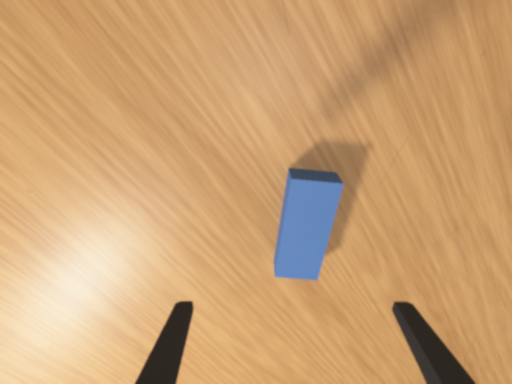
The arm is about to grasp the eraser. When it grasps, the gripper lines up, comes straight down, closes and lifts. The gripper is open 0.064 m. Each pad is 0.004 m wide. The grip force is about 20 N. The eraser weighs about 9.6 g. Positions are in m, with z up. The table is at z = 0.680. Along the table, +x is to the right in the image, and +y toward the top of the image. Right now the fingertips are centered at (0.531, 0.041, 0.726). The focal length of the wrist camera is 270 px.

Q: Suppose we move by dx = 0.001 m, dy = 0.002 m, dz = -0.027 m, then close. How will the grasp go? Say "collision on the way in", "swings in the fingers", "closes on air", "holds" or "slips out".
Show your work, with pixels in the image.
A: Open fingertips: (208, 246) and (366, 246)
Their height above the table: 0.019 m
Way in: clear.
Between the pads: nothing. They close 0.008 m short of it.
Answer: closes on air

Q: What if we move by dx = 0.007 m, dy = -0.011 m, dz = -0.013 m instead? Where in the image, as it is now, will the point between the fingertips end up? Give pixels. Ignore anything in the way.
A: (304, 296)

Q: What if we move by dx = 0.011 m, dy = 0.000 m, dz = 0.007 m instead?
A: (333, 325)

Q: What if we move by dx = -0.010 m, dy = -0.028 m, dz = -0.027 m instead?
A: (261, 297)

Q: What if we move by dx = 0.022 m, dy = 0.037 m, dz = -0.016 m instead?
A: (366, 178)

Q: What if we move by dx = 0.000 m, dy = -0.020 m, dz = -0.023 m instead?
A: (283, 292)

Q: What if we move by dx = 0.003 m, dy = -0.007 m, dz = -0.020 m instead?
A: (292, 274)
